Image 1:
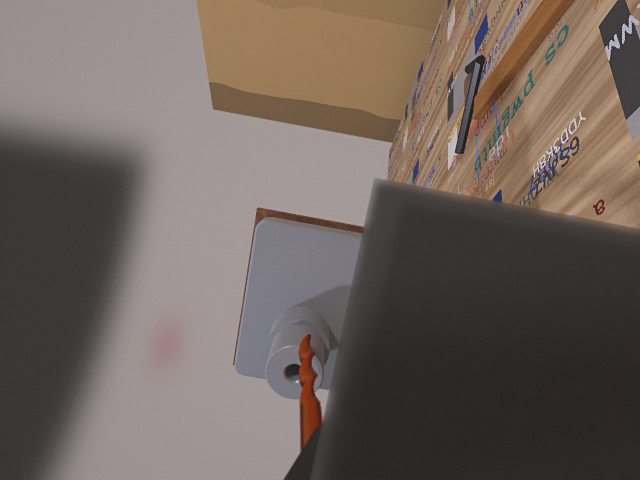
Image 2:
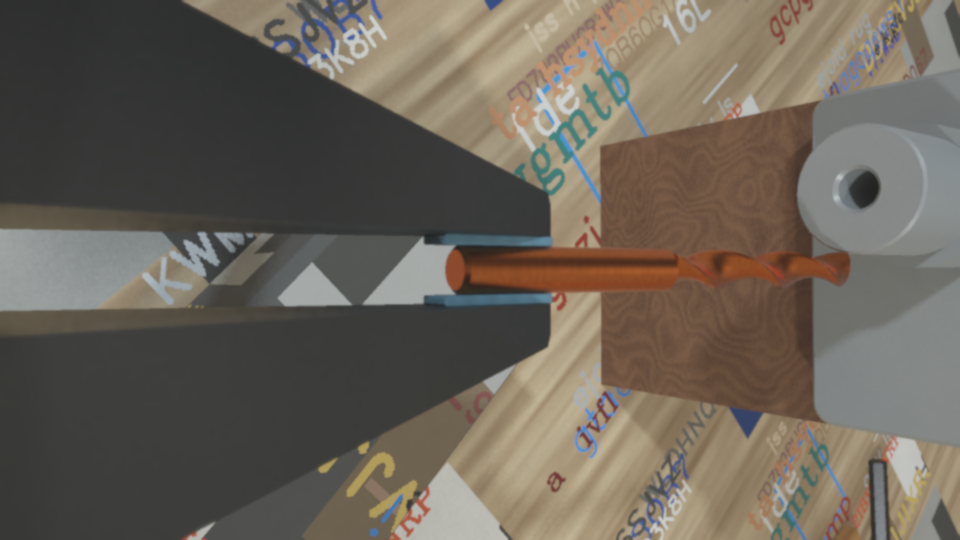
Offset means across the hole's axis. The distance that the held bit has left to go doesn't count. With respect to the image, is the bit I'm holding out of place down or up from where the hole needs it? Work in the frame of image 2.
down
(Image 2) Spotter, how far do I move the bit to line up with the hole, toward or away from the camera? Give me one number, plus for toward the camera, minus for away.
+0.6 mm
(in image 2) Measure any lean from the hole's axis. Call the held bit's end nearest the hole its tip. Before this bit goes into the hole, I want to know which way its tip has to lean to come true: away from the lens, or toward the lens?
Away from the lens
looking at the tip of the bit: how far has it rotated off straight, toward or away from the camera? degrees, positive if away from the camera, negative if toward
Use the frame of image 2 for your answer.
-4°
